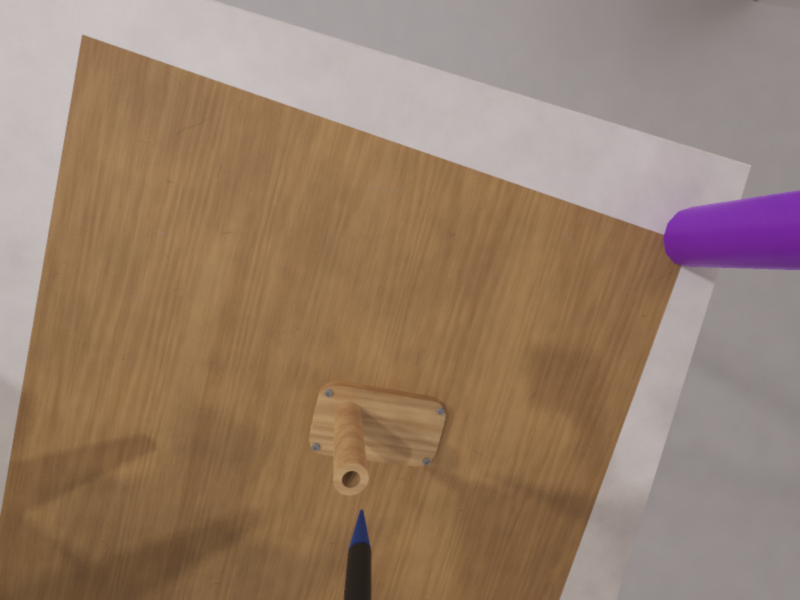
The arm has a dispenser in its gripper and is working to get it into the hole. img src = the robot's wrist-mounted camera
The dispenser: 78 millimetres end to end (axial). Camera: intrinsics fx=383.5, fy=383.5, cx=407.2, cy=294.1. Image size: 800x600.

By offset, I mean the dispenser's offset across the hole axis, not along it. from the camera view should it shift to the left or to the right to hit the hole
to the left
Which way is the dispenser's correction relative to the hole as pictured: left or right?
Left
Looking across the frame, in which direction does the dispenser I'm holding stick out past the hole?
To the right.
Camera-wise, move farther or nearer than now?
Nearer
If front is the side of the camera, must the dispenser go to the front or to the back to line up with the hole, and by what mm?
To the front, 2 mm.
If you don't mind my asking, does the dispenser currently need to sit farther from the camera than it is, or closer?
closer
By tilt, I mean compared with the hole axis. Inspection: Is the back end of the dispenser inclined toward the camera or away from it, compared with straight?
The back end is inclined 11.2° toward the camera.
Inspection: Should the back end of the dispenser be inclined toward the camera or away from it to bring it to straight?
The back end should be inclined 11.2° away from the camera.
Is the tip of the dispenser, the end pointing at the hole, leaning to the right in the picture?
Yes
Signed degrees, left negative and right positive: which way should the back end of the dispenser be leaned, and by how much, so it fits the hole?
+4.1°
